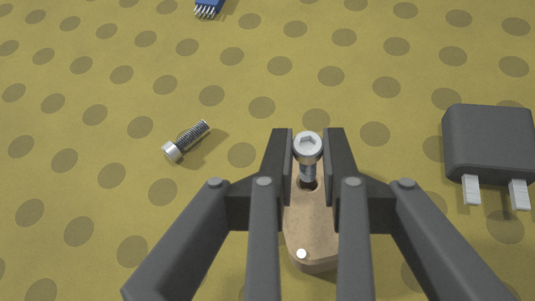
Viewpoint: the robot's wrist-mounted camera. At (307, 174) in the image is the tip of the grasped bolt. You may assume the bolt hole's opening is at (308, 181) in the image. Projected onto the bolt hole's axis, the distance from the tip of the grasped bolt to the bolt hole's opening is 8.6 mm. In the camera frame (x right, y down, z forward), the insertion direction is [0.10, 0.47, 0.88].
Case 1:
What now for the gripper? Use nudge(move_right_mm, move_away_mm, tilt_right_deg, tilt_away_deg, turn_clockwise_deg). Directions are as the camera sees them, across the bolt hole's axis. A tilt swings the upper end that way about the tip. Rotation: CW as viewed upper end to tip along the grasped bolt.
nudge(0.4, 0.4, 0, 0, 0)
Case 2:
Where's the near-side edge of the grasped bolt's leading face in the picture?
(307, 182)
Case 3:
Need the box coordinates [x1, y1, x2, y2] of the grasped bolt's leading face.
[299, 167, 316, 182]
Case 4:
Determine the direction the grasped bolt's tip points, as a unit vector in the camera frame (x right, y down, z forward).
[0.10, 0.47, 0.88]
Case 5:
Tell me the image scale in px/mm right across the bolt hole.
2.1
